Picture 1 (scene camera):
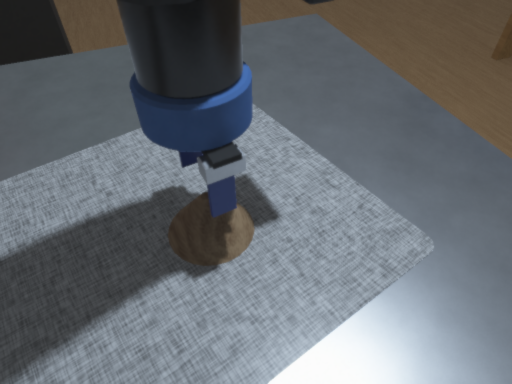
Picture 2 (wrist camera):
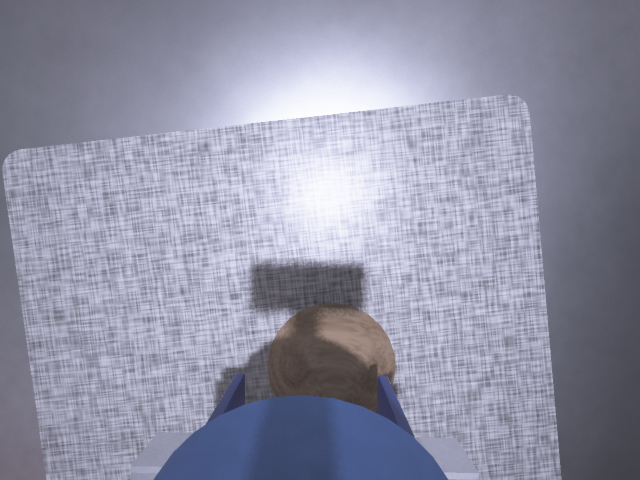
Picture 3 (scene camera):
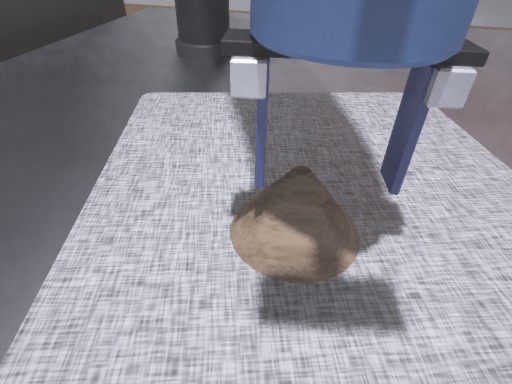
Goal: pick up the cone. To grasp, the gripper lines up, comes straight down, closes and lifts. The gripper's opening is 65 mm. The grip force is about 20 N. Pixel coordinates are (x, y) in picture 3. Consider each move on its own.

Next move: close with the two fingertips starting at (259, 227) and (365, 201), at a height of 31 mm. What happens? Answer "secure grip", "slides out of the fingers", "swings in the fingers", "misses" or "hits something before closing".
slides out of the fingers

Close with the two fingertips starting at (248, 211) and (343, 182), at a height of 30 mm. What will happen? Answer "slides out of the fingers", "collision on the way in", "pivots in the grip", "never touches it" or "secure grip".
slides out of the fingers
